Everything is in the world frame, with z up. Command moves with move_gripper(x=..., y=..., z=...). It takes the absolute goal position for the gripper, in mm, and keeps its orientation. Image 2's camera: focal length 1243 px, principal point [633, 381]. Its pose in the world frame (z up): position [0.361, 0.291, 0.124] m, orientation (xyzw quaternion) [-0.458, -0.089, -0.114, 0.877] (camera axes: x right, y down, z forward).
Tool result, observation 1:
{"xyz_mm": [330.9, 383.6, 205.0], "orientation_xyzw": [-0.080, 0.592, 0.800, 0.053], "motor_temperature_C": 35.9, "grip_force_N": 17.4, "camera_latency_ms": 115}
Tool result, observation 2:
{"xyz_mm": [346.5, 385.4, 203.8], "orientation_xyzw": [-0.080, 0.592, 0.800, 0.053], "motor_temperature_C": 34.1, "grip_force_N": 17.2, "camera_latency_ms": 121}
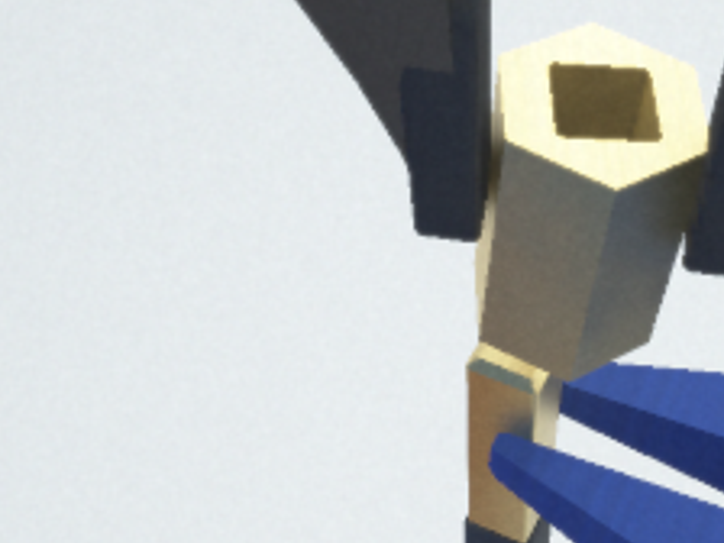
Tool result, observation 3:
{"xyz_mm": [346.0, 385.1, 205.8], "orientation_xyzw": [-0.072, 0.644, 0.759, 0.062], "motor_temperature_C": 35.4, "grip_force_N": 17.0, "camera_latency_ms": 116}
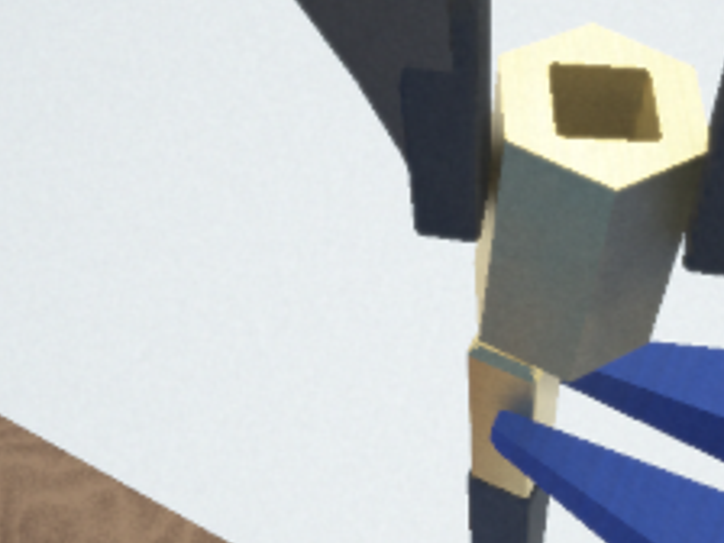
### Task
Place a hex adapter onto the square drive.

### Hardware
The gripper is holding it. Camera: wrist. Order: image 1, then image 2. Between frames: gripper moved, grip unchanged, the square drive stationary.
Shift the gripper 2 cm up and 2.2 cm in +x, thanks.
move_gripper(x=368.0, y=385.1, z=225.8)
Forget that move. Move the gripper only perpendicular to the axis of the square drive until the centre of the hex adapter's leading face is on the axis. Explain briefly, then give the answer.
Now at [346.0, 385.1, 205.8]
Move by [-5.0, -0.3, 0.9]
x: 346.0 - 5.0 = 341.0
y: 385.1 - 0.3 = 384.8
z: 205.8 + 0.9 = 206.7
Answer: move_gripper(x=341.0, y=384.8, z=206.7)
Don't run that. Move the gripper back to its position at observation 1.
move_gripper(x=330.9, y=383.6, z=205.0)
